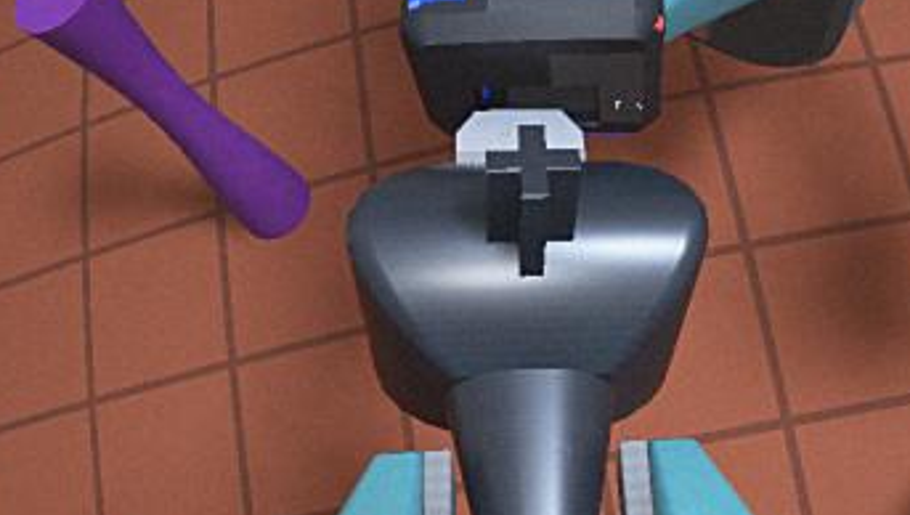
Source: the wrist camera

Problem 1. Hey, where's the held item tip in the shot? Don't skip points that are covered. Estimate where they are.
(517, 126)

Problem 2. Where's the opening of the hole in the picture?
(536, 107)

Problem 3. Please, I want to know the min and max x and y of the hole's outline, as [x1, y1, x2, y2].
[472, 86, 597, 127]

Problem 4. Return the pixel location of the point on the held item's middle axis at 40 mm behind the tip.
(532, 457)

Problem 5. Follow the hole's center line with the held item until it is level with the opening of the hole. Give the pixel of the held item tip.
(518, 86)

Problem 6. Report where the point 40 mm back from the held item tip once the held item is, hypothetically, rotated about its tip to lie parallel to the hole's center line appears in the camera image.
(509, 478)

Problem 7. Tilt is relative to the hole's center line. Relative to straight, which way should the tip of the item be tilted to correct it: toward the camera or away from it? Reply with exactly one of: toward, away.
toward

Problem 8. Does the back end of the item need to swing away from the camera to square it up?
Yes

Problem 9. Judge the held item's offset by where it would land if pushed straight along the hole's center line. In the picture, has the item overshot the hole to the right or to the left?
It has overshot to the left.

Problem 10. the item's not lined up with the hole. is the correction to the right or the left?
to the right

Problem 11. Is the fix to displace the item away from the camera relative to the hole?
Yes

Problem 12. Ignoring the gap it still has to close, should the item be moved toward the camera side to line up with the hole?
No

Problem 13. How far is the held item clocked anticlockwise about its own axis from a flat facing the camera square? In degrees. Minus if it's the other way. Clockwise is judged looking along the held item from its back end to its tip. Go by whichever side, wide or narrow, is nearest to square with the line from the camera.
-2.6

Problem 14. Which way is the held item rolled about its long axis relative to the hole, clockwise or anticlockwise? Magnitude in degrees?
clockwise, 6.4°

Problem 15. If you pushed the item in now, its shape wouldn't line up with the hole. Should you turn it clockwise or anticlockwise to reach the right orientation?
Turn it anticlockwise.

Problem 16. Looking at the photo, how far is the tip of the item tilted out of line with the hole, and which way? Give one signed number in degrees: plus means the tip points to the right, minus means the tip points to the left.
-3.2°
